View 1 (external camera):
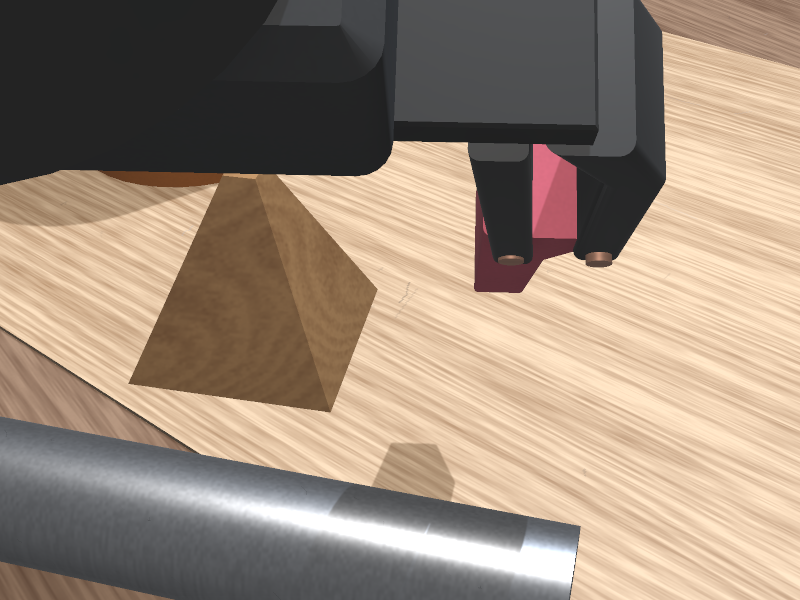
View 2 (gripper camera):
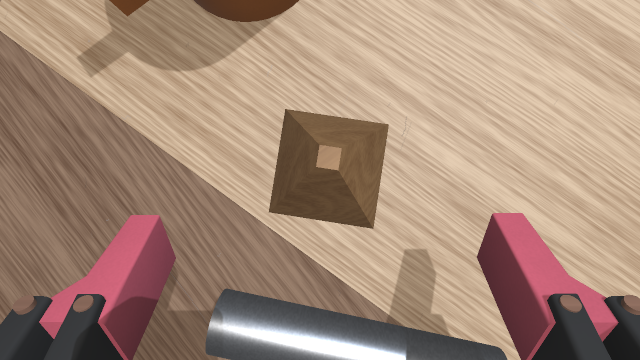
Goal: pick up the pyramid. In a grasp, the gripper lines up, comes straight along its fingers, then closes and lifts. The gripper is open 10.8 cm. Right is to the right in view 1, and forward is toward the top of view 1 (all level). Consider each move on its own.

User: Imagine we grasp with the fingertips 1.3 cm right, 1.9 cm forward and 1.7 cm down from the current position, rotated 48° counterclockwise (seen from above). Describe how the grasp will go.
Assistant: It slips out as the fingers close.

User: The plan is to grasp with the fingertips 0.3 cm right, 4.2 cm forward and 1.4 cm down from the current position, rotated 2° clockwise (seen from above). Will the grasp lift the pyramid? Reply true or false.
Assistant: true

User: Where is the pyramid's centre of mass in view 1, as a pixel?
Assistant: (255, 289)

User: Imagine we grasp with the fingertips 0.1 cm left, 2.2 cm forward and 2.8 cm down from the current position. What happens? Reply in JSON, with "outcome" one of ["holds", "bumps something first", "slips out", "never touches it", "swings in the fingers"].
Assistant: {"outcome": "holds"}

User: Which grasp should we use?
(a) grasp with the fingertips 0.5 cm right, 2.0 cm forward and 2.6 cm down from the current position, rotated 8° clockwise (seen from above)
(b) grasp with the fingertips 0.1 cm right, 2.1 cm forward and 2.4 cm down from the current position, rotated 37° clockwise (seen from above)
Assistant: (a)

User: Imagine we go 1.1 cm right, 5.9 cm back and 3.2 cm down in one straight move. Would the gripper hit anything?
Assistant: Yes
